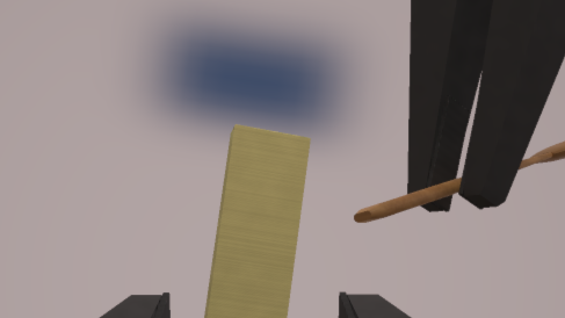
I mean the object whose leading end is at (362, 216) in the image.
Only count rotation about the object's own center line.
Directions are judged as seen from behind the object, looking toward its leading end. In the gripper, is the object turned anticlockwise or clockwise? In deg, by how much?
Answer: Clockwise, 8 degrees
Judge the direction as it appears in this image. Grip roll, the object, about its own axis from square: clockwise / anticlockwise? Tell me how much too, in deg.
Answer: Anticlockwise, 8 degrees
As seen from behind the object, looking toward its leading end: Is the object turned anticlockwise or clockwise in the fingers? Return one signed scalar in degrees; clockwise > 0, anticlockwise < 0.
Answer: 8
